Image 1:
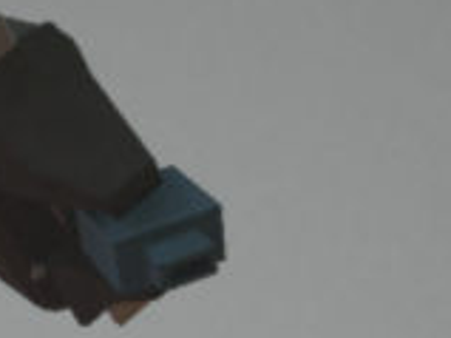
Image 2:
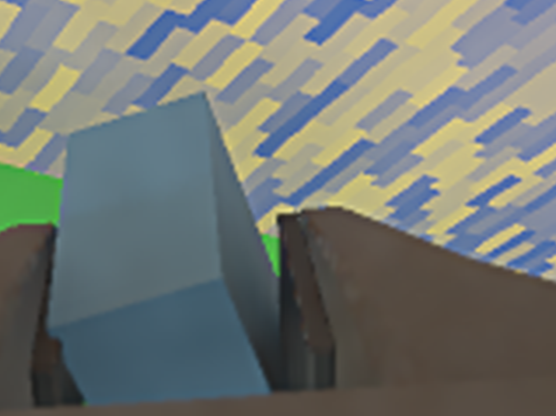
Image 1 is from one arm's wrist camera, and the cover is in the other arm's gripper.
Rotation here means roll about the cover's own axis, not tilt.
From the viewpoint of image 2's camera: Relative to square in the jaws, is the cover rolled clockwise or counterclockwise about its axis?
counterclockwise
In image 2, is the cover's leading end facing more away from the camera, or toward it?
away
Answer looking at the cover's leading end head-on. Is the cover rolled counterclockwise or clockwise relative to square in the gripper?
clockwise
